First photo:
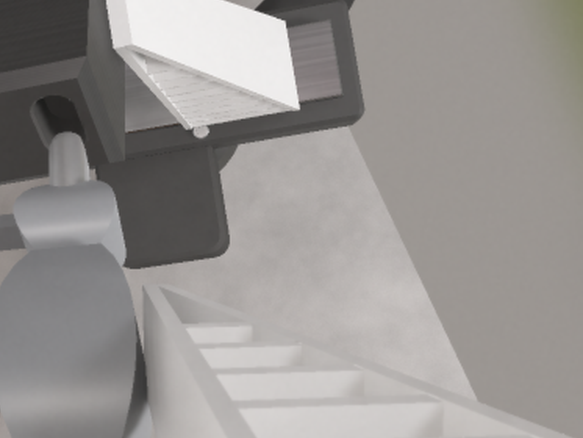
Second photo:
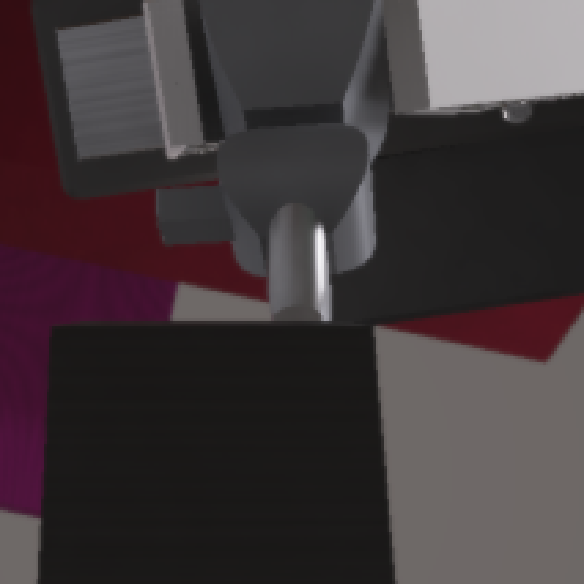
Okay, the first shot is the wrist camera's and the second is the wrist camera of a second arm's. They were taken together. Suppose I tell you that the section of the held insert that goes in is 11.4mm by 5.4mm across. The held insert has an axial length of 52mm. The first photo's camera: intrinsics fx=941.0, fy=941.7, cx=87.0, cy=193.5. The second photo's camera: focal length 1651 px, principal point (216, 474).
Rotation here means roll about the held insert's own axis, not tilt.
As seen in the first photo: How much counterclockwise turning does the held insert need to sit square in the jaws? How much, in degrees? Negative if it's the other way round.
-8

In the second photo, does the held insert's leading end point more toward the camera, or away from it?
toward

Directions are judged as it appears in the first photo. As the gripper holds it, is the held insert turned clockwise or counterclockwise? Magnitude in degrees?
counterclockwise, 8°

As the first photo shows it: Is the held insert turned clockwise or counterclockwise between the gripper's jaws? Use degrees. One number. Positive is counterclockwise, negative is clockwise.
8
